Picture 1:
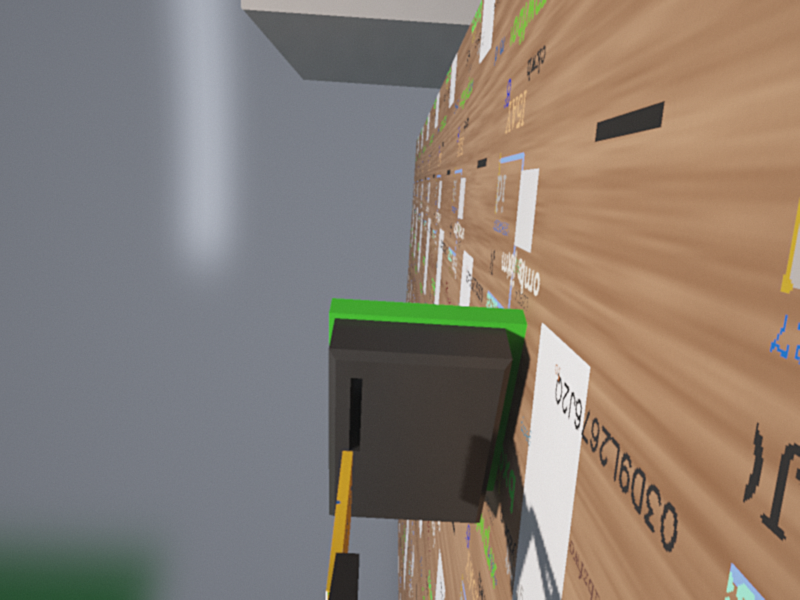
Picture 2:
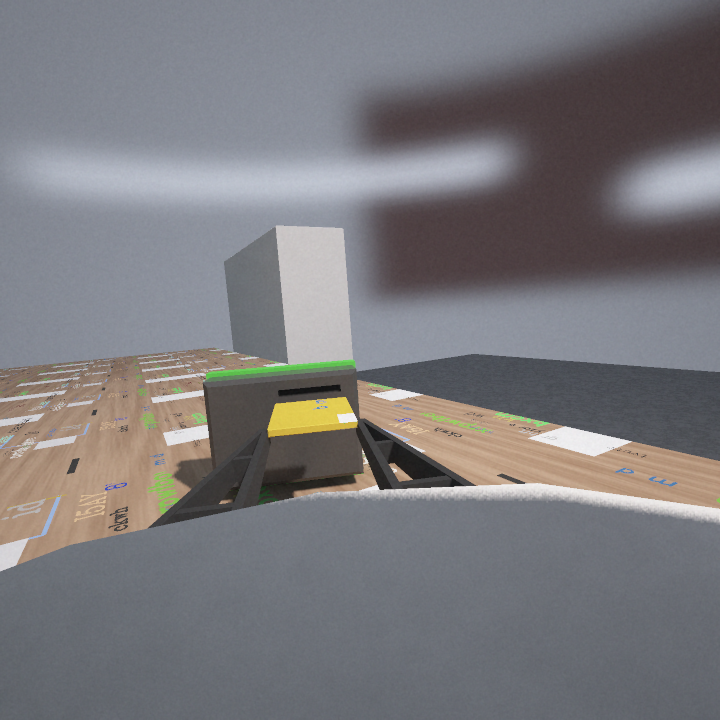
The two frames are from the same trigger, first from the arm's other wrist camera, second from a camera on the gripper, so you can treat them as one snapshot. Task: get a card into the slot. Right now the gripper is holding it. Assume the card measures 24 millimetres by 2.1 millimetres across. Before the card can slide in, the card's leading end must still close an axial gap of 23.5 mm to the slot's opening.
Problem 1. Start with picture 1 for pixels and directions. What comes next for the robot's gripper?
It's lined up and straight, so slide it straight in.
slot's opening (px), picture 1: [355, 416]
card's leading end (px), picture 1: [346, 488]
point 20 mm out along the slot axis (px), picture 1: [348, 476]
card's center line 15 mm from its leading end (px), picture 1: [340, 547]
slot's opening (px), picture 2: [309, 391]
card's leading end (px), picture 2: [311, 403]
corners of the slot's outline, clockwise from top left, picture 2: [277, 390], [340, 384], [340, 391], [278, 397]
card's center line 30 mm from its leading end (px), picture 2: [313, 426]
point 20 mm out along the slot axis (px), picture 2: [311, 401]
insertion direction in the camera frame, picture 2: [-0.14, -0.11, 0.98]
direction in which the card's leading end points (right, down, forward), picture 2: [-0.14, -0.11, 0.98]
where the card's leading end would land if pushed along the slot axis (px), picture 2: [309, 390]
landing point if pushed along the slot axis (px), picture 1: [355, 416]
